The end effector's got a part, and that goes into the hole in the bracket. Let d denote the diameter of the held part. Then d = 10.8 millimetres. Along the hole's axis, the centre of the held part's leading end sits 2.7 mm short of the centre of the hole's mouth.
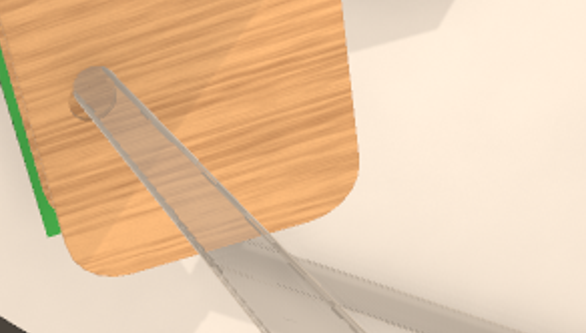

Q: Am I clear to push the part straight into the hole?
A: Not yet. Swing the part's rear end 4° down in the image, pivoting on its tip. Shift the part 0.6 mm right and 4.7 mm down in the image. Then guide it straight in.
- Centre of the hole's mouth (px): [92, 99]
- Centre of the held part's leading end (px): [94, 86]
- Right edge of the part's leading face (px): [116, 86]
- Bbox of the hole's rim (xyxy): [68, 77, 116, 121]
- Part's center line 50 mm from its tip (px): [169, 171]
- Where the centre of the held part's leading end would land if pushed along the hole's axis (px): [92, 82]
